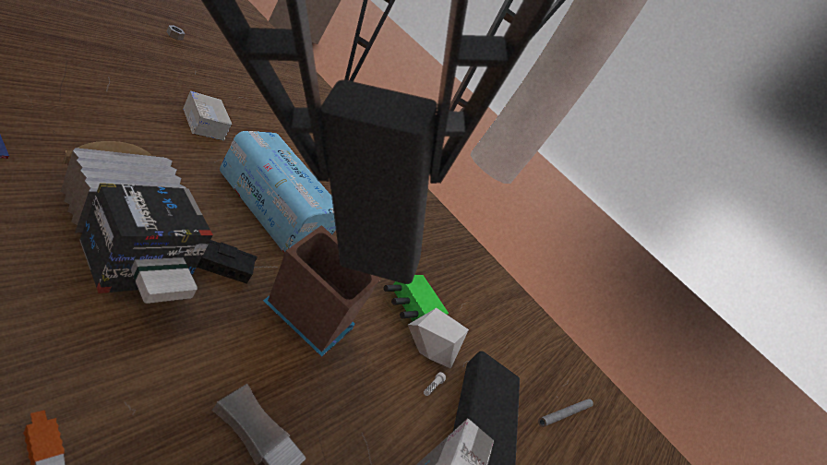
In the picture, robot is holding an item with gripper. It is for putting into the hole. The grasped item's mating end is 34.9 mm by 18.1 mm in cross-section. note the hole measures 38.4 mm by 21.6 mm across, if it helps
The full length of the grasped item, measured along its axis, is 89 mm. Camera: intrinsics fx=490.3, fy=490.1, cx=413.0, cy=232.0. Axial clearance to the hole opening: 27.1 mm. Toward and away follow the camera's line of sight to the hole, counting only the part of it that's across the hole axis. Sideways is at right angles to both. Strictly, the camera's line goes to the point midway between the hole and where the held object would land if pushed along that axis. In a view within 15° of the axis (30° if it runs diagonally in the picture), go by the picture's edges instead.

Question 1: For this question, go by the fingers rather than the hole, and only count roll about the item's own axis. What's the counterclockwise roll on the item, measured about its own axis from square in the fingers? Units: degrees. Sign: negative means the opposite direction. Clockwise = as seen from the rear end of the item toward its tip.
-18

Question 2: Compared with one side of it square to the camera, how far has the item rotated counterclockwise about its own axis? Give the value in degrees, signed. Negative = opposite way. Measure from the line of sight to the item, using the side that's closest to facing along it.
-19

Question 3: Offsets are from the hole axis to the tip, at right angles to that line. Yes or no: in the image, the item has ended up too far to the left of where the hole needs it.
No

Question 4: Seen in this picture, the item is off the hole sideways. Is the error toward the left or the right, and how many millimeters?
Toward the right, 18.0 mm

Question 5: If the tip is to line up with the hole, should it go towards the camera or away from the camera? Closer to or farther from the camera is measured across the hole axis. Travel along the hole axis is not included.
away

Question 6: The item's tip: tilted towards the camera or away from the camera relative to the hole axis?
away

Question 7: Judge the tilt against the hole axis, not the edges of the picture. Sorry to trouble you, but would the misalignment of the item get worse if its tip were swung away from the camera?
Yes

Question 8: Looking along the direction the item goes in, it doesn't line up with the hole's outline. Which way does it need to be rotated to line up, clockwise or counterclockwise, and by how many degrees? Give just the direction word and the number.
clockwise 20

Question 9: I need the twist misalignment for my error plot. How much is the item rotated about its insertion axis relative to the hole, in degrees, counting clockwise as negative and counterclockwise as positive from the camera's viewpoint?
20°

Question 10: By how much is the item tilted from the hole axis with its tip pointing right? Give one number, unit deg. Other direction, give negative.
18

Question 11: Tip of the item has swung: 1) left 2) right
2

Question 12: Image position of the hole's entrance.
(334, 265)

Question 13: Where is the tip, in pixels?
(380, 259)

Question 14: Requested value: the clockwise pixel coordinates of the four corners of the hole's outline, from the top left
(292, 251), (321, 230), (375, 278), (348, 302)

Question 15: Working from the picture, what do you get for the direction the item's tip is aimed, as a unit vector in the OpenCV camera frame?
[-0.05, 0.60, 0.80]

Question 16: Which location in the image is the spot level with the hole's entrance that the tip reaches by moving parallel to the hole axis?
(362, 288)
